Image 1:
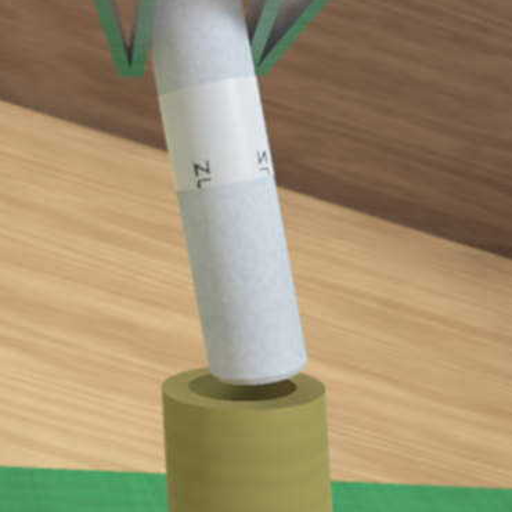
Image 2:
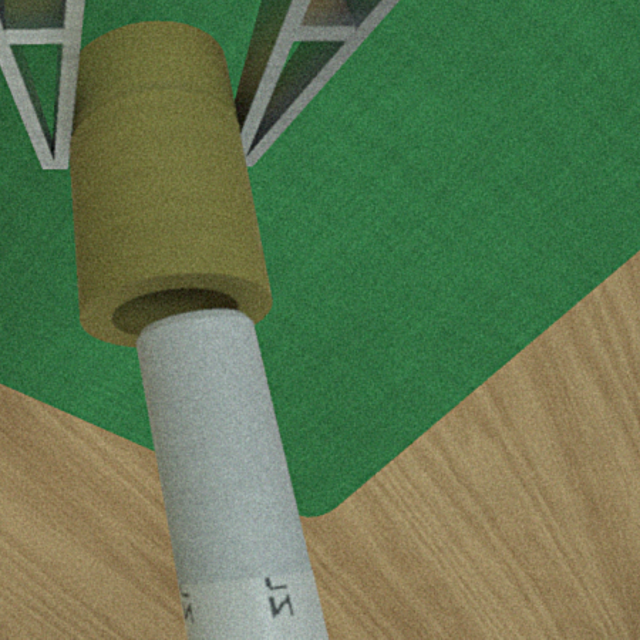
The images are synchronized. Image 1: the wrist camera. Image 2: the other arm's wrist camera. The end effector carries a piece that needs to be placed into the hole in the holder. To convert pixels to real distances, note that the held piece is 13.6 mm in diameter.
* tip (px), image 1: (258, 370)
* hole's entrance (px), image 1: (241, 385)
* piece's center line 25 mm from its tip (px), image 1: (226, 197)
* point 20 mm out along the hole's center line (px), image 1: (234, 248)
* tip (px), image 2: (192, 326)
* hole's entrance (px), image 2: (174, 314)
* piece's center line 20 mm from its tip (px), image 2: (228, 503)
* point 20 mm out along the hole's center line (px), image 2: (195, 481)
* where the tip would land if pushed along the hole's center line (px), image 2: (189, 303)
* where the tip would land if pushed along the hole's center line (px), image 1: (259, 390)
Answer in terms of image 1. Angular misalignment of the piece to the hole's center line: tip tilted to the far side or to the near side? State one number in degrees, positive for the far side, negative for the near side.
2.6
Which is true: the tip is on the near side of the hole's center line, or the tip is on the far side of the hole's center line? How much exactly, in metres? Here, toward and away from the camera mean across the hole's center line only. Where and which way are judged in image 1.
0.002 m to the near side
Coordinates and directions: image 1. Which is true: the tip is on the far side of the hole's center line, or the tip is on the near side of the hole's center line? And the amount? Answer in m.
0.002 m to the near side
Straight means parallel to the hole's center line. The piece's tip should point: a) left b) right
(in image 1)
a
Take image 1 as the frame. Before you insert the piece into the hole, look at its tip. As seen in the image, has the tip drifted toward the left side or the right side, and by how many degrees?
The right side, 7.1 degrees
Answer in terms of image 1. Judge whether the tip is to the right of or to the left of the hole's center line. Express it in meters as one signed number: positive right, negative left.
0.003
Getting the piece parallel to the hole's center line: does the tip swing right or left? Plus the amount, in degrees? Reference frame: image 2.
3.7° right
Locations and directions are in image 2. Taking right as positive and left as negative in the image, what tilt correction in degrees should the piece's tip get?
3.7°
